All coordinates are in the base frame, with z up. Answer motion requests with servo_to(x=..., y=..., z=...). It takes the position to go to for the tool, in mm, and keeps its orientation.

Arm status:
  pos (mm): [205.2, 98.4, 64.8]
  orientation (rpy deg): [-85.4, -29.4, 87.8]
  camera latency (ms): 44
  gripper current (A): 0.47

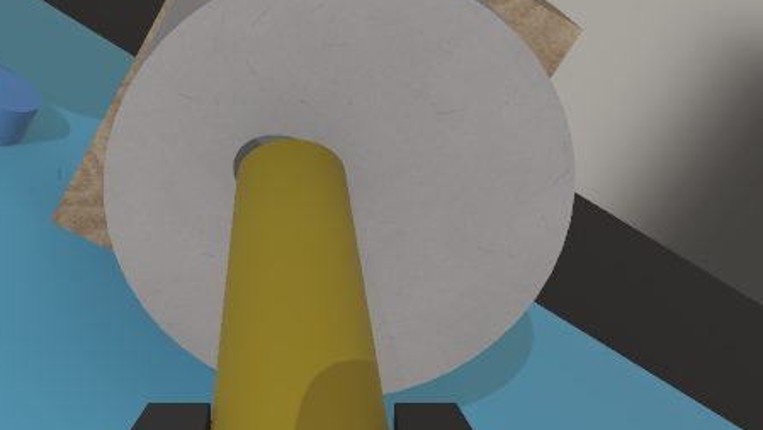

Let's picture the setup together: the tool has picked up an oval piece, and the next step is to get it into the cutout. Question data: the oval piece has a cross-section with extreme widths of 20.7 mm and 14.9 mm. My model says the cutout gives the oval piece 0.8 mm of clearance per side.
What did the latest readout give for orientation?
[-85.4, -29.4, 87.8]

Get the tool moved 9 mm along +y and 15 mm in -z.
servo_to(x=205.2, y=107.4, z=49.8)
